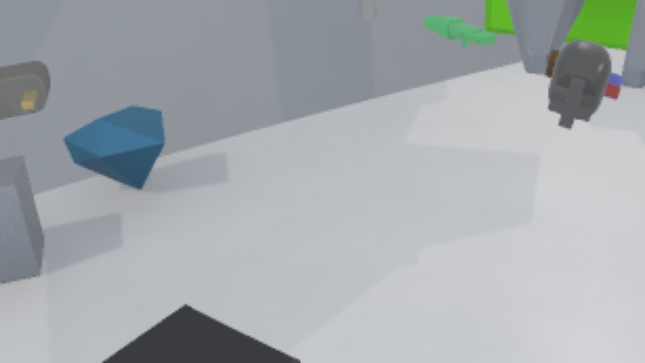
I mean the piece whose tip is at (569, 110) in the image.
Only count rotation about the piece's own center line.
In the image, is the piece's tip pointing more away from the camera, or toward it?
Toward
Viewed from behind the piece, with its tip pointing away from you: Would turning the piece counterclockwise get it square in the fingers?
No
